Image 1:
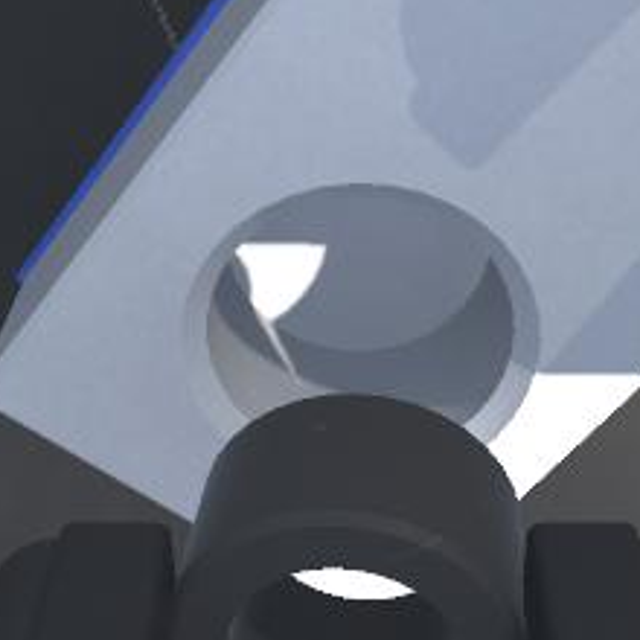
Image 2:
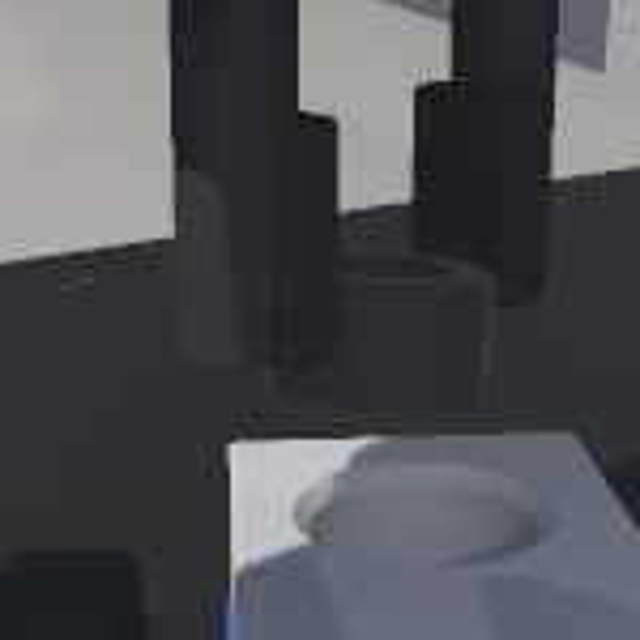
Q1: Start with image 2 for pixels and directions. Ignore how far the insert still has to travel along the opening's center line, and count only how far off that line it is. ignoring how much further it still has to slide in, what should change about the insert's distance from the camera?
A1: make it closer
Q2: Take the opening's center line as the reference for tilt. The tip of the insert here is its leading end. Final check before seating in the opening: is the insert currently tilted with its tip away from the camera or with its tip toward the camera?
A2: It is tilted with its tip 5° toward the camera.
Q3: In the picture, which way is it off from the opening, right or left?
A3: left
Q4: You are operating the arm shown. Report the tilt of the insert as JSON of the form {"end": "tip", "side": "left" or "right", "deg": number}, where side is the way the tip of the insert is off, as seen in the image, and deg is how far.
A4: {"end": "tip", "side": "left", "deg": 3}
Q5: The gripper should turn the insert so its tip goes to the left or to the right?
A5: So the tip goes to the right.
